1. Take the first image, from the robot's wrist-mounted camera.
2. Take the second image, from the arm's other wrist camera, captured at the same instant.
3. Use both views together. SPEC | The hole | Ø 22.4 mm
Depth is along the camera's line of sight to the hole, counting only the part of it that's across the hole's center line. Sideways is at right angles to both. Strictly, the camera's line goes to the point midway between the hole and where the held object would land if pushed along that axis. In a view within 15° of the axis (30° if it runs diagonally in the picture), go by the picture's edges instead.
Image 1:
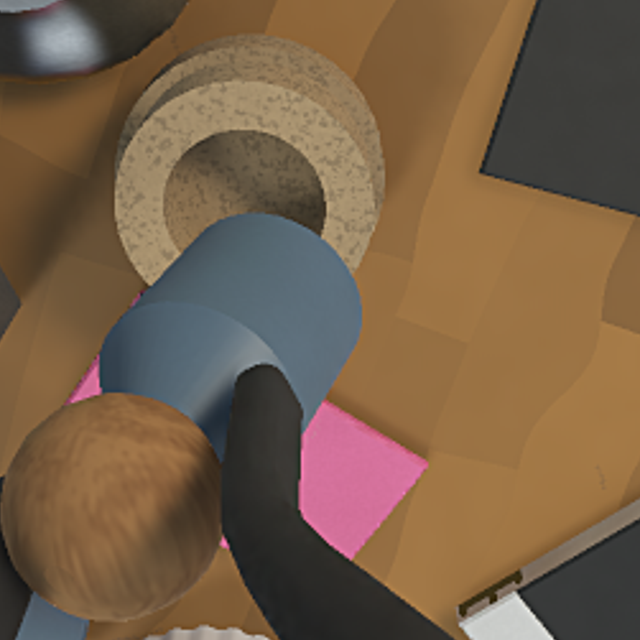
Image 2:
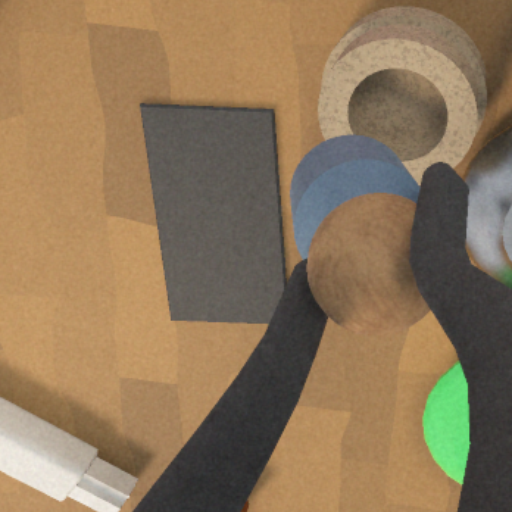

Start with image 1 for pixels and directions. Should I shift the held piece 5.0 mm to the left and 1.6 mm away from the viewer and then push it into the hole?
No. Swing the held piece's back end 17° to the right and 10° toward the viewer, pivoting on its leading end. Then make that move, and guide it straight in.
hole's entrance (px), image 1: (244, 209)
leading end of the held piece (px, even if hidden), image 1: (271, 298)
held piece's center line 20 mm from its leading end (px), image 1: (198, 396)
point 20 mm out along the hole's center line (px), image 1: (233, 262)
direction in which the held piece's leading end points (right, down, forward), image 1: [0.32, -0.47, 0.82]
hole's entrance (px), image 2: (397, 116)
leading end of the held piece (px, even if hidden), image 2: (350, 191)
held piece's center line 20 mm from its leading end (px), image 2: (363, 224)
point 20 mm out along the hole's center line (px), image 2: (385, 153)
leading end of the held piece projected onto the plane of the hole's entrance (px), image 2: (376, 123)
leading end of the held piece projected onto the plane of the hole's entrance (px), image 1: (282, 204)
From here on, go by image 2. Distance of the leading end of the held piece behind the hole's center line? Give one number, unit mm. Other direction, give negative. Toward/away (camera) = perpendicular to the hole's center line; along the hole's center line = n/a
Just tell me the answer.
+3.5
